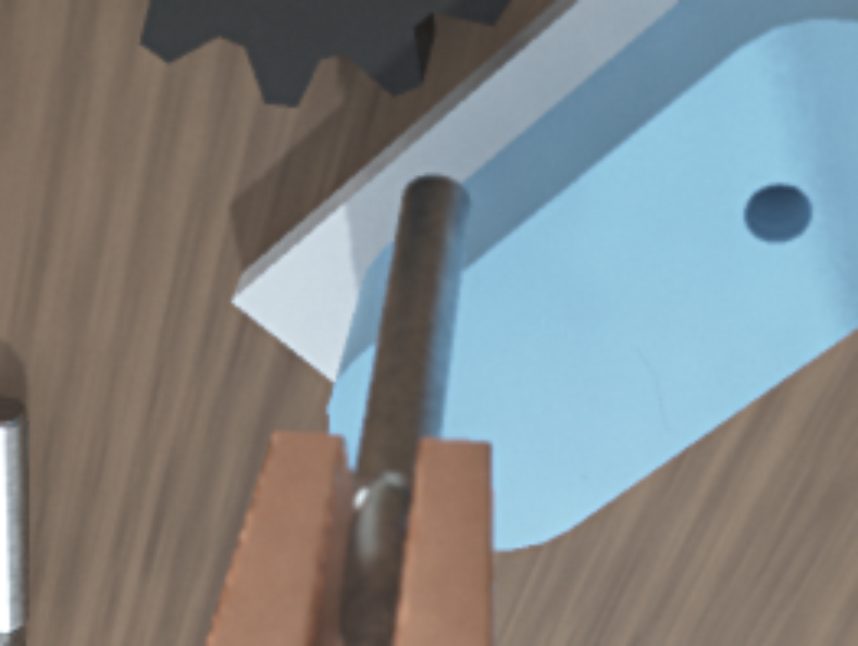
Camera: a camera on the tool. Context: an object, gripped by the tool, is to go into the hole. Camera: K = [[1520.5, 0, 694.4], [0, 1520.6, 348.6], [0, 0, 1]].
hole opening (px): (778, 213)
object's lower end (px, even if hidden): (437, 196)
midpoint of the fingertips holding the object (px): (390, 511)
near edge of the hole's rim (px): (780, 183)
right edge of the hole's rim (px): (812, 214)
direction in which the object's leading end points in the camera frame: [-0.02, -0.71, 0.70]
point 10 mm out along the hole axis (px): (787, 270)
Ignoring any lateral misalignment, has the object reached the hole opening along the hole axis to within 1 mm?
no
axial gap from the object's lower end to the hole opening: 3.6 mm
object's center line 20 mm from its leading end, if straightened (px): (410, 322)
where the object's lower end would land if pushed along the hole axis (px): (441, 177)
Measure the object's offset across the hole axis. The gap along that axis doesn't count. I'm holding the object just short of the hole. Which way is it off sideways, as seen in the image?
Left.
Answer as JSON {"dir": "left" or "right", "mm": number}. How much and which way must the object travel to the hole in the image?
{"dir": "right", "mm": 30.8}
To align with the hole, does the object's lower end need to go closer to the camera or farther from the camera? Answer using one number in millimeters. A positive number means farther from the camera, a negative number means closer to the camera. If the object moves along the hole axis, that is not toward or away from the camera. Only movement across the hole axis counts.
3.1
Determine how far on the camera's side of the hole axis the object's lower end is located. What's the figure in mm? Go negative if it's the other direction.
3.1
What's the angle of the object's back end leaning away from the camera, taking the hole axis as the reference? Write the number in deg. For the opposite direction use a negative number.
11
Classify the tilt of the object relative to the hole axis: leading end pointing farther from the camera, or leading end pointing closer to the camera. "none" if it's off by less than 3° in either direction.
closer
